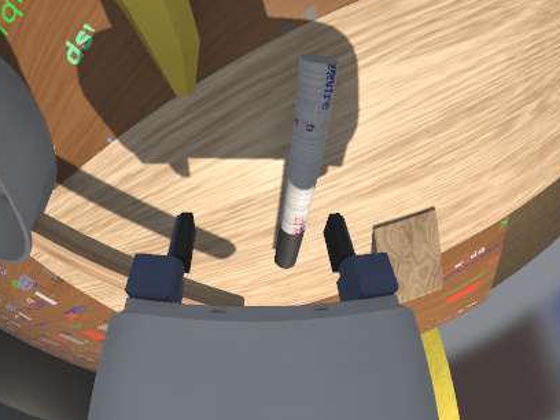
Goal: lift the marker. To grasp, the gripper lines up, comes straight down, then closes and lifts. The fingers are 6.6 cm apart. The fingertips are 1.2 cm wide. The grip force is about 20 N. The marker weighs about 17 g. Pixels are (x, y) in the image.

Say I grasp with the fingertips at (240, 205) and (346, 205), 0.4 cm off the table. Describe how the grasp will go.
It's held firmly, and lifts cleanly.
